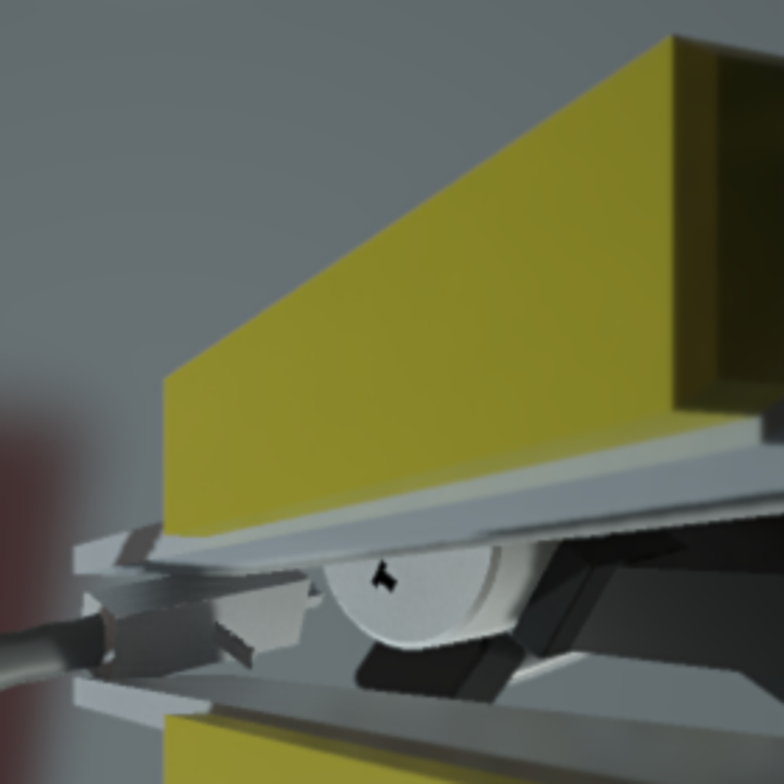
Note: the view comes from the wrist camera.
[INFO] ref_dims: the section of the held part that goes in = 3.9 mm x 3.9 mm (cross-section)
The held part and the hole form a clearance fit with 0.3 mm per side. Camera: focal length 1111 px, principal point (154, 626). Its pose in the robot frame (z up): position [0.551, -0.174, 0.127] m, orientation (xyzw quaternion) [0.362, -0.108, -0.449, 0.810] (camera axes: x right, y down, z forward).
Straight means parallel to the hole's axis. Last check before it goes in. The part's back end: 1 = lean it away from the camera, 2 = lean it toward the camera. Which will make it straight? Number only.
2
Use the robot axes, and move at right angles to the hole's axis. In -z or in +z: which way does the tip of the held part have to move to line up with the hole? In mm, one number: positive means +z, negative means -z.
0.2
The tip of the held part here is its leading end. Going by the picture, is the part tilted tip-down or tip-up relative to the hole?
tip-up
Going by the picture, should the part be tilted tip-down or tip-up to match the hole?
tip-down
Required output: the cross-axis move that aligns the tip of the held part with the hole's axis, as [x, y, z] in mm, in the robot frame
[-1.1, -0.1, 0.2]
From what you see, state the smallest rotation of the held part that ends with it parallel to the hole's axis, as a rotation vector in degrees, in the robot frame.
[-4, 0, 1]
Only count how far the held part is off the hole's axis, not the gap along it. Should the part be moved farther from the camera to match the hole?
Yes
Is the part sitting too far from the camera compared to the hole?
No
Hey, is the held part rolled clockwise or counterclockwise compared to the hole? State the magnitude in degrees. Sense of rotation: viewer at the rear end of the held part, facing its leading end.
Can't tell exactly from this view: somewhere between 14.0 degrees clockwise and 20.0 degrees counterclockwise. A closer look or another angle would help.
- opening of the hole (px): (385, 579)
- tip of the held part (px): (316, 593)
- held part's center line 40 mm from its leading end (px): (75, 645)
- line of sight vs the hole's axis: 43.0 degrees
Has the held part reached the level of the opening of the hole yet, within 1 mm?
no
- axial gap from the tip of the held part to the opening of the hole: 15.3 mm
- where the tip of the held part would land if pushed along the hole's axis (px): (390, 582)
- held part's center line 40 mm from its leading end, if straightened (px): (78, 627)
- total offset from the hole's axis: 1.1 mm
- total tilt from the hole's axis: 3.9 degrees
